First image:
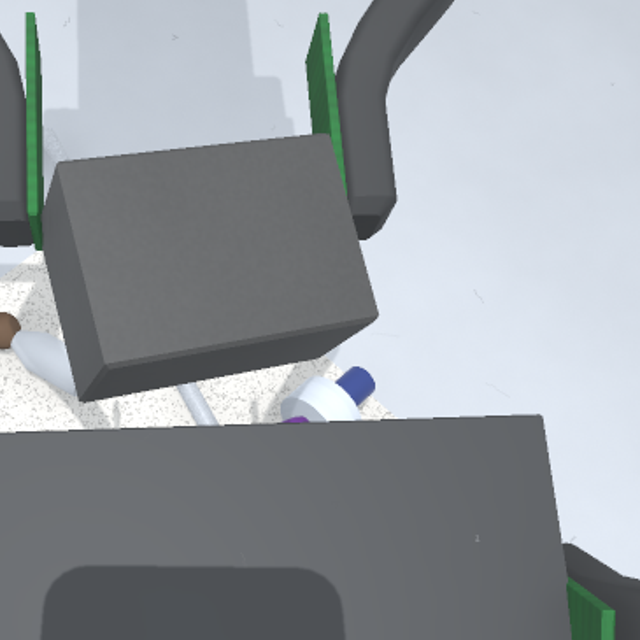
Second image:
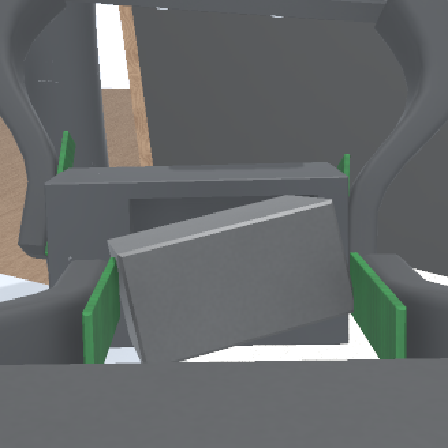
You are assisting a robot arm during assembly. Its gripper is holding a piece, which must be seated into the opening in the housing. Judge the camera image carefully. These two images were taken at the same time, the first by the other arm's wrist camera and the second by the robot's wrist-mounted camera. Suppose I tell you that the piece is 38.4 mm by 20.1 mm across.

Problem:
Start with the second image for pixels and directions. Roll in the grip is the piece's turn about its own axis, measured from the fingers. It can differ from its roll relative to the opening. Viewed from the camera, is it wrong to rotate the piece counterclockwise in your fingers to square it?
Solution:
Yes
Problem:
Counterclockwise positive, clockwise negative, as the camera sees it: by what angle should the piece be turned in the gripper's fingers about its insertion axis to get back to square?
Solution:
-12°
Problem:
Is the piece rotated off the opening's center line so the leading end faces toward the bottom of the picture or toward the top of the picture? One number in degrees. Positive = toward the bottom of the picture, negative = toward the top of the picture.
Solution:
8
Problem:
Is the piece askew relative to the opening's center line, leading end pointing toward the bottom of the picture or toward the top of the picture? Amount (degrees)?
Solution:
8° down
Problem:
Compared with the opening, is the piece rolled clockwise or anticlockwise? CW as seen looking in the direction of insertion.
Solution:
anticlockwise
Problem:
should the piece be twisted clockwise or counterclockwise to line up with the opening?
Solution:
clockwise
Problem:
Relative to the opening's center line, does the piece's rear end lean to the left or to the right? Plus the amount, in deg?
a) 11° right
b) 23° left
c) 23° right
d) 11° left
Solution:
a
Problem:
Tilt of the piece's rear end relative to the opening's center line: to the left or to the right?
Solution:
right
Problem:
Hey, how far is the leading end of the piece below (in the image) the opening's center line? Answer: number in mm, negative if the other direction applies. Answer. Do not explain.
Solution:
0.1
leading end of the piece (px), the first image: (225, 363)
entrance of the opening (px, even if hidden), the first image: (205, 457)
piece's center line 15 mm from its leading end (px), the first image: (199, 260)
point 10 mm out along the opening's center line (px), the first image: (201, 386)
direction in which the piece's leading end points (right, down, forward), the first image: [0.24, 0.96, -0.11]
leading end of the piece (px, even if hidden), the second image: (209, 264)
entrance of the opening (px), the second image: (224, 248)
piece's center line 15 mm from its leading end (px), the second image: (225, 274)
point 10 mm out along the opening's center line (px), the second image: (225, 260)
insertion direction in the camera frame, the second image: [0.03, -0.10, 0.99]
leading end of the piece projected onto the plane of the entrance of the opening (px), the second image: (208, 249)
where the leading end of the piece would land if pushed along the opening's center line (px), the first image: (232, 456)
